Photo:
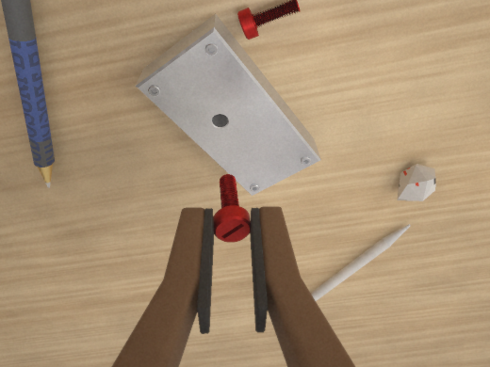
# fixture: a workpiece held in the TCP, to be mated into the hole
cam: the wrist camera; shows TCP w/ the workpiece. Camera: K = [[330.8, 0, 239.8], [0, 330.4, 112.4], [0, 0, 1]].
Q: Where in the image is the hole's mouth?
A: (220, 121)
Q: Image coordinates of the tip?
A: (227, 180)
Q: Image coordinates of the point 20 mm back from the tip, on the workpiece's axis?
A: (232, 224)
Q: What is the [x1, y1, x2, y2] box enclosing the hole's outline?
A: [212, 114, 228, 127]
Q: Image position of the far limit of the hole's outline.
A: (219, 127)
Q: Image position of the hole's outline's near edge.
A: (220, 114)
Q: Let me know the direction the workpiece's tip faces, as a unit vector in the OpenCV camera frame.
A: [-0.10, -0.51, 0.85]
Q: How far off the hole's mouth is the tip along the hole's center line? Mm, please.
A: 30 mm
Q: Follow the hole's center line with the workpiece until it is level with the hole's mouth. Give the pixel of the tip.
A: (227, 129)
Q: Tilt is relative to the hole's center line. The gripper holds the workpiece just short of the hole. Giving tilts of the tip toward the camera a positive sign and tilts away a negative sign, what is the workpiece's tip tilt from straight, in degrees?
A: -3.3°
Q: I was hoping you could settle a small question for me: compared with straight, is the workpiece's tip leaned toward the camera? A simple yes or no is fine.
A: No
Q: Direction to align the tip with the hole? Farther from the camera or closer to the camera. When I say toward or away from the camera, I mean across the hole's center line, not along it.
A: Closer
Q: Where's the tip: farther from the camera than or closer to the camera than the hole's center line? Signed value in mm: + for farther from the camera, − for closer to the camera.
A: 4
